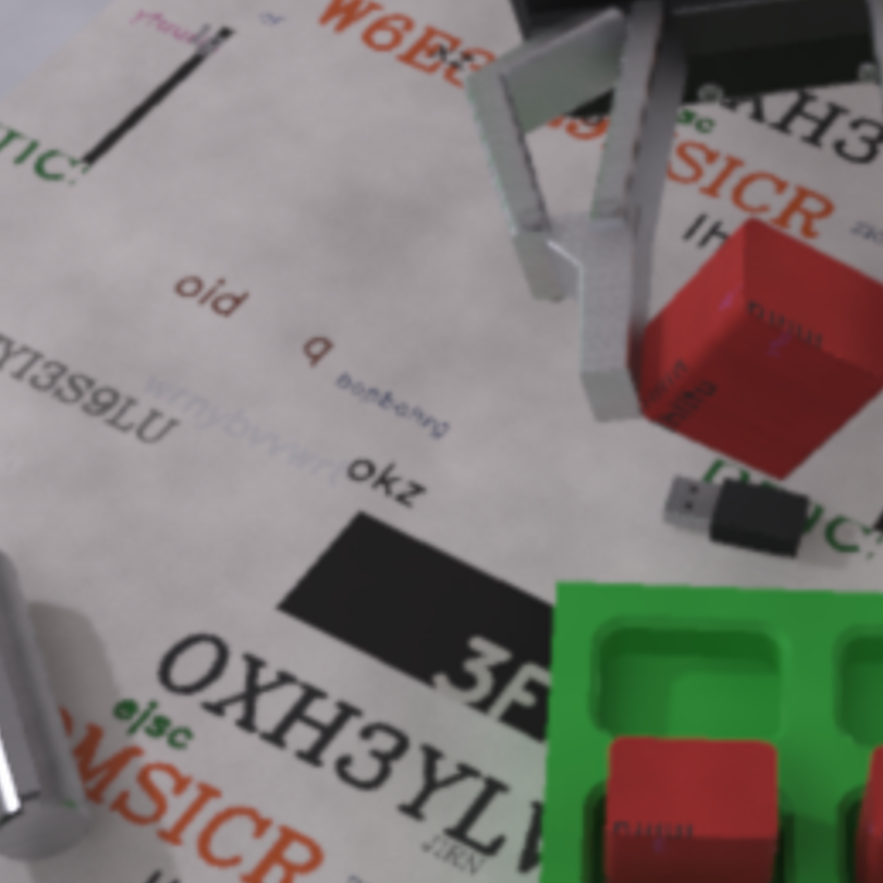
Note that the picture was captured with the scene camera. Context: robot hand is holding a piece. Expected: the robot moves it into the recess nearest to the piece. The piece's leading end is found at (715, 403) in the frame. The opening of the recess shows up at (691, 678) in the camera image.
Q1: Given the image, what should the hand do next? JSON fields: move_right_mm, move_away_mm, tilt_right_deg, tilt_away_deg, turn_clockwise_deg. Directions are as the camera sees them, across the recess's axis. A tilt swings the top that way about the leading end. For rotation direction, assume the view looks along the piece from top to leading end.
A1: {"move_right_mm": -1.2, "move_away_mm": -2.8, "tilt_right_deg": -31, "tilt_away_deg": 1, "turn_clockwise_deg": -1}
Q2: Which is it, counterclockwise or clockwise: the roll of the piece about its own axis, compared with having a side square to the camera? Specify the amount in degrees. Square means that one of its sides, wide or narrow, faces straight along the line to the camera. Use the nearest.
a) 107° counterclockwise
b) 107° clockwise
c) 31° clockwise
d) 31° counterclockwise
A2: d
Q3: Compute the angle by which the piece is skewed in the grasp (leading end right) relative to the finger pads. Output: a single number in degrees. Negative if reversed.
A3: -45
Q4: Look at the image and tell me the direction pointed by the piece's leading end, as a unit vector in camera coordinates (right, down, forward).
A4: [-0.56, 0.43, 0.71]
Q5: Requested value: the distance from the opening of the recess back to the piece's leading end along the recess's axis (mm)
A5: 84.9
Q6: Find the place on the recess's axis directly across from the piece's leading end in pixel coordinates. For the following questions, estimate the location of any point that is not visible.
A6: (708, 414)
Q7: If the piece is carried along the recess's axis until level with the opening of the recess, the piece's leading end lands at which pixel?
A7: (697, 668)
